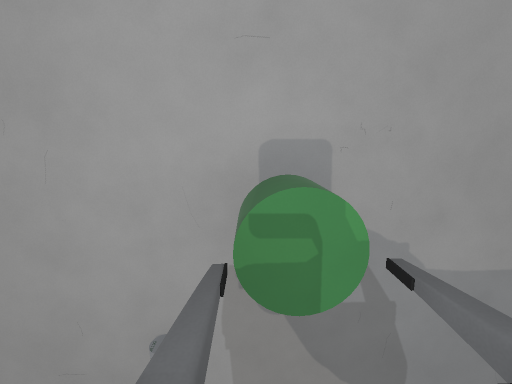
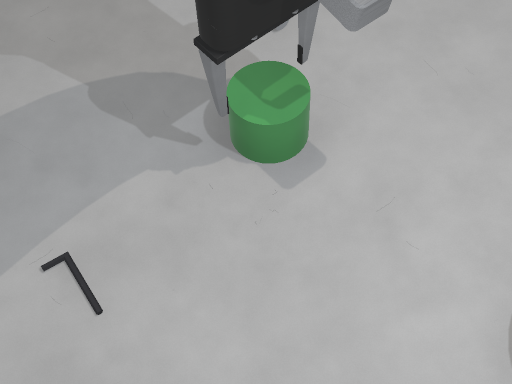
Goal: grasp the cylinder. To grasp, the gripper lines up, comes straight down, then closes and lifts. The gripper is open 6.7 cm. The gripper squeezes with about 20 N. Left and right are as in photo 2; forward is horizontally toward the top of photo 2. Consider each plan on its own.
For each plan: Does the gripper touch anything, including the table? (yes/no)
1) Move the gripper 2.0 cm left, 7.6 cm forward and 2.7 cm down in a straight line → no
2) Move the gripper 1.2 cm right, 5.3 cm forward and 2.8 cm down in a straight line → yes
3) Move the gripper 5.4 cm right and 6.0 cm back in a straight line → no
